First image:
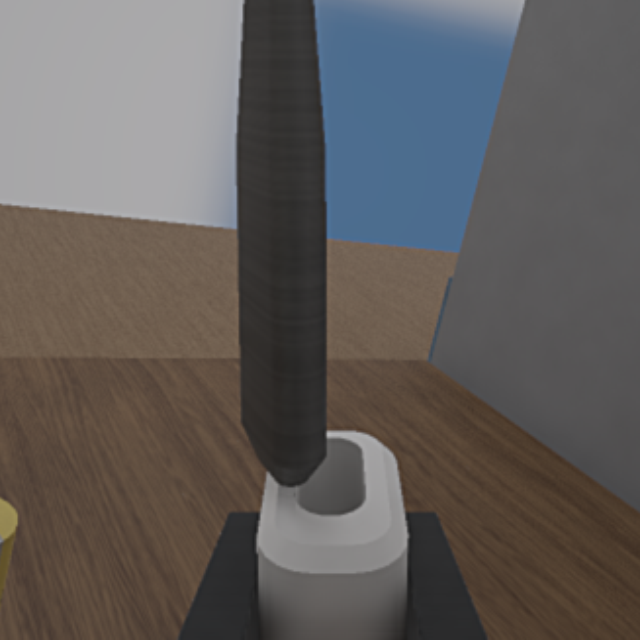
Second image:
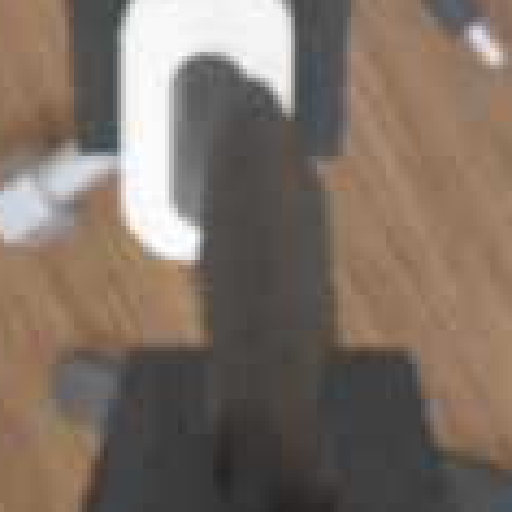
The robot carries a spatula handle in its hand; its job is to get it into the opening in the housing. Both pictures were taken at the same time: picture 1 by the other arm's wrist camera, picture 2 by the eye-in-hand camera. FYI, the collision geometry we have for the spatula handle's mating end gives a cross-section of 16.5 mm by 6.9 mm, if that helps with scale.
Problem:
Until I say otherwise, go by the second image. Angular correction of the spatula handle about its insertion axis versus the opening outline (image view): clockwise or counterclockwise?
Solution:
clockwise
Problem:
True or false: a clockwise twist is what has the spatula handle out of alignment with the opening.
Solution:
False
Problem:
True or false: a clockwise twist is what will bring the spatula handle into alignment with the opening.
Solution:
True
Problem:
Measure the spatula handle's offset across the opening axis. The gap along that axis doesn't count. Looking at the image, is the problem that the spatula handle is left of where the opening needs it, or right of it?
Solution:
It's right of it.
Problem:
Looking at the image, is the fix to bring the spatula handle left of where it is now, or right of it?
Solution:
The fix is to bring it left.
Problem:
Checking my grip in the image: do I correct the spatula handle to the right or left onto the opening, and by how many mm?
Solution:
Left, 6.0 mm
